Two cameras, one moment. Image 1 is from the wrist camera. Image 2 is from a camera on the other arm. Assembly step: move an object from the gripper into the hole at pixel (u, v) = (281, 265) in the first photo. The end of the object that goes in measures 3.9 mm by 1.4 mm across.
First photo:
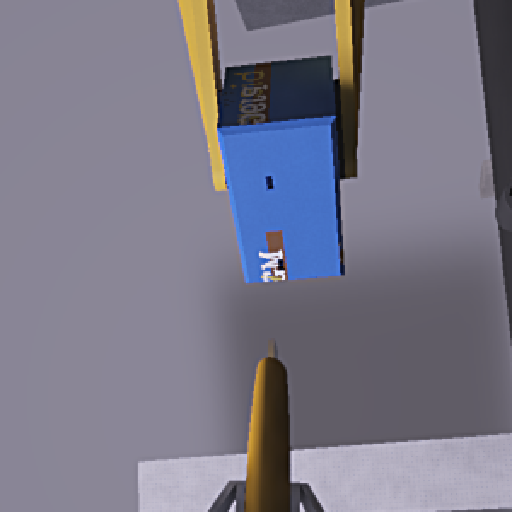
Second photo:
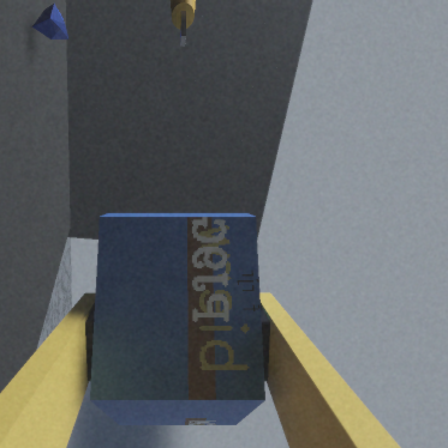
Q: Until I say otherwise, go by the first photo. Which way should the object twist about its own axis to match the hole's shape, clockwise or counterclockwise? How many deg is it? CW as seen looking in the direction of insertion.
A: Unclear from this view: probably between 22 degrees clockwise and 17 degrees counterclockwise. A closer look or another angle would help.
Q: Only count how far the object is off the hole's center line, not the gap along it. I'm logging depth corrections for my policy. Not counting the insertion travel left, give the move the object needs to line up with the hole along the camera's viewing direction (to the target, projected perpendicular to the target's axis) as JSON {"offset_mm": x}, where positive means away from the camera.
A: {"offset_mm": 26}
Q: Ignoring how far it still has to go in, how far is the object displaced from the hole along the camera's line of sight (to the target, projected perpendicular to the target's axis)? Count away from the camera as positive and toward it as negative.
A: -26 mm
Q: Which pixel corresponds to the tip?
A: (273, 344)
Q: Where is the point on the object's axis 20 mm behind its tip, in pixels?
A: (270, 412)
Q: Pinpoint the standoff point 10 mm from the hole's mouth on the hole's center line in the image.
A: (280, 286)
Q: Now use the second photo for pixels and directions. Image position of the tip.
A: (183, 41)
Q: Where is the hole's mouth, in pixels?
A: (190, 284)
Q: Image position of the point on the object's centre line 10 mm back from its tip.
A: (182, 12)
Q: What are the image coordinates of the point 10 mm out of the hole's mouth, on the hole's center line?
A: (189, 251)
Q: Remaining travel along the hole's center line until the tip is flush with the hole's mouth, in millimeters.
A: 61 mm
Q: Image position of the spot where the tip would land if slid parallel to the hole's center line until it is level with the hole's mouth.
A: (183, 248)
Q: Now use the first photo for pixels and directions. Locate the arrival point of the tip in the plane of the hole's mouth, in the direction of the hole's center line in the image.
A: (278, 191)
